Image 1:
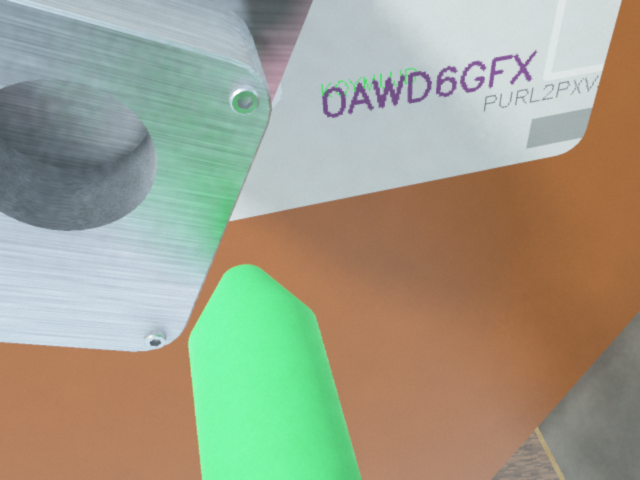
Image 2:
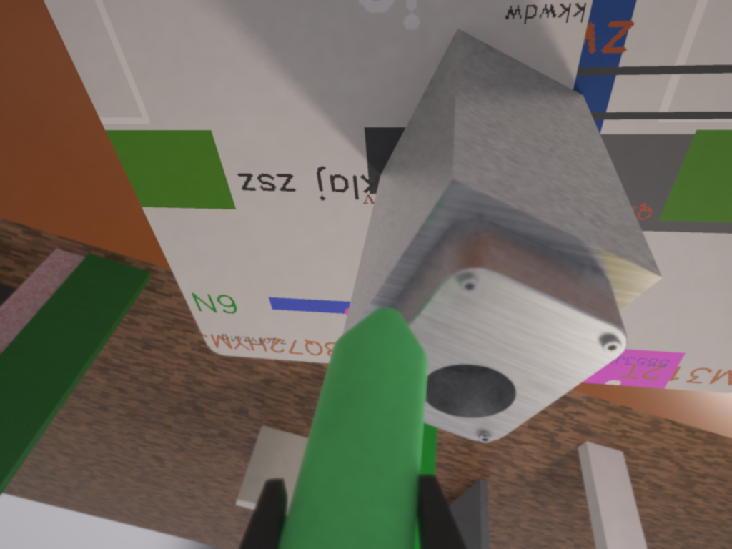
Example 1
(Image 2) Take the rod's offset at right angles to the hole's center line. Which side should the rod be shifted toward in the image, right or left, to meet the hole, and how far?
Right, 23.6 mm
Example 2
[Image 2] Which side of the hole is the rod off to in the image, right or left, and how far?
Left, 23.6 mm
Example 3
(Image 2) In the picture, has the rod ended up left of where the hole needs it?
Yes
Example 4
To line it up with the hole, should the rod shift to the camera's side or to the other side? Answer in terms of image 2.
the other side
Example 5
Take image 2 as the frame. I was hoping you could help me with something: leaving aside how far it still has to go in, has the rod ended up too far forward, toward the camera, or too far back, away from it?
forward
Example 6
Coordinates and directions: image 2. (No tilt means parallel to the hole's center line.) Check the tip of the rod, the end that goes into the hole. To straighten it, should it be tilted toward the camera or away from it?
Toward the camera
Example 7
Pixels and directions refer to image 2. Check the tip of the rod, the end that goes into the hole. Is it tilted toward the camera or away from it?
Away from it
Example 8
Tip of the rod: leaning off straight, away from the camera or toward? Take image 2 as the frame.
Away
